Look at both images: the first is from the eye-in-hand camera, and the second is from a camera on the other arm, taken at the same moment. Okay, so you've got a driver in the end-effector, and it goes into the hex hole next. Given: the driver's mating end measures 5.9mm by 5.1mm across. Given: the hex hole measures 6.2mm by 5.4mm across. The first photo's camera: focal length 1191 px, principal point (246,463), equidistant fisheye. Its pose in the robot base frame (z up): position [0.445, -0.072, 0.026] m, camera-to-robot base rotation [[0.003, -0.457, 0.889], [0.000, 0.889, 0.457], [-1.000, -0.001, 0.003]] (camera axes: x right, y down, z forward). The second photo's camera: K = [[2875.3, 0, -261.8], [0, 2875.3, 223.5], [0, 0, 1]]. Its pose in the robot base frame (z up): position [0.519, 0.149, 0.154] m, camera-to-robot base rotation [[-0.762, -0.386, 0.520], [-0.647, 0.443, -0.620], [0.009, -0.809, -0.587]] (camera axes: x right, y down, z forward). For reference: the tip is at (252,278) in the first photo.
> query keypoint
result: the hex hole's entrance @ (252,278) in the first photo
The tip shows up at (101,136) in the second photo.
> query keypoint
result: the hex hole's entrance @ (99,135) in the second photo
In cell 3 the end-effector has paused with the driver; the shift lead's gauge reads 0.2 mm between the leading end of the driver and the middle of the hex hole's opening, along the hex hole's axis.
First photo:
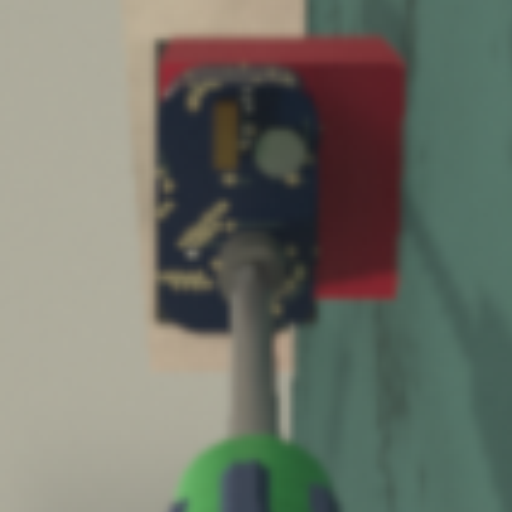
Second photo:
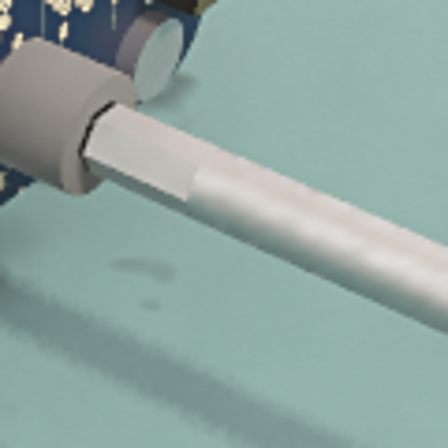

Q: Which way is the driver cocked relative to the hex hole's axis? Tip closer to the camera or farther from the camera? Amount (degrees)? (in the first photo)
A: 0 degrees
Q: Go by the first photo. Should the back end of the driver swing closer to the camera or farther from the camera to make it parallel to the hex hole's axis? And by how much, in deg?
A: 0 degrees
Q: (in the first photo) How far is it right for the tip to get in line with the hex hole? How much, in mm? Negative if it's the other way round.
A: 0.0
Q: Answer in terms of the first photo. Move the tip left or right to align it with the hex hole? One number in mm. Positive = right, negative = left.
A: 0.0
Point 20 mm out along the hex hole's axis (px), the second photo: (317,233)
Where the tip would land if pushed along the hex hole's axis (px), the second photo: (99,135)
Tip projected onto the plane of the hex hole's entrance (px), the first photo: (252,278)
